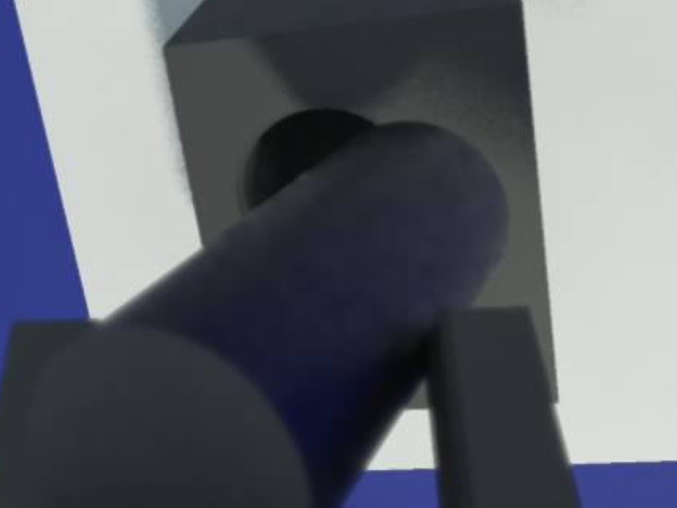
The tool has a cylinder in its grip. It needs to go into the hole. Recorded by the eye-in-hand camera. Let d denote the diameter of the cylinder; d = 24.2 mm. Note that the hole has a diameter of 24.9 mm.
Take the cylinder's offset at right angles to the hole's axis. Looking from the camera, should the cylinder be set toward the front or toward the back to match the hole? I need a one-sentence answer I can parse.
It should be set toward the back.
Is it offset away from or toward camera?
Toward
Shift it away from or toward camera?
Away
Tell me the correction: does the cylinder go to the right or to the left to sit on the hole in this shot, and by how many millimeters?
To the left, 12.1 millimeters
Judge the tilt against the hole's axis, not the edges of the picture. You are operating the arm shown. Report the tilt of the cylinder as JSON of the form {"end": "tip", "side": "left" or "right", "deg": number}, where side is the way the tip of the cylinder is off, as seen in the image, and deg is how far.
{"end": "tip", "side": "right", "deg": 15.8}
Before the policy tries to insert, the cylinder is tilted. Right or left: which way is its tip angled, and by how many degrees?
Right, 15.8 degrees
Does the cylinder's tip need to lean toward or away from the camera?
It needs to lean toward the camera.
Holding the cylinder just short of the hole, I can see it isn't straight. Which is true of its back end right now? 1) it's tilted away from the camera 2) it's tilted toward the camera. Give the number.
2
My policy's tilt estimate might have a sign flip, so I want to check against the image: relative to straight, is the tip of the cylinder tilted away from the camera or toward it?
The tip is tilted away from the camera.
